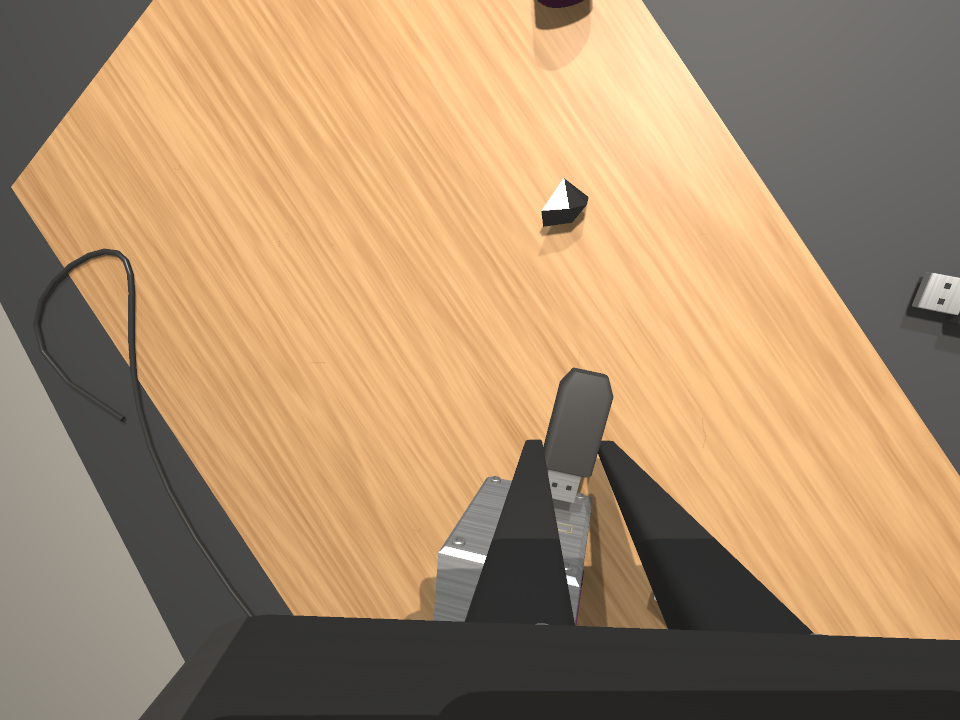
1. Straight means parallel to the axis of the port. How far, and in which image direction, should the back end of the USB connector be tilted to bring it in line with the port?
7° to the left
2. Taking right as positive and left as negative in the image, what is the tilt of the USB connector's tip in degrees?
-7°
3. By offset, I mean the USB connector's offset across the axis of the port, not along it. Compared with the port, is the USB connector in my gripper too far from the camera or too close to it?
It's too close to the camera.
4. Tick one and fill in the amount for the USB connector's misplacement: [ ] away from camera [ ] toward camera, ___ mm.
Toward camera, 4.9 mm
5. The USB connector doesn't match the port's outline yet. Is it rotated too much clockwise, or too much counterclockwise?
It's rotated too much counterclockwise.
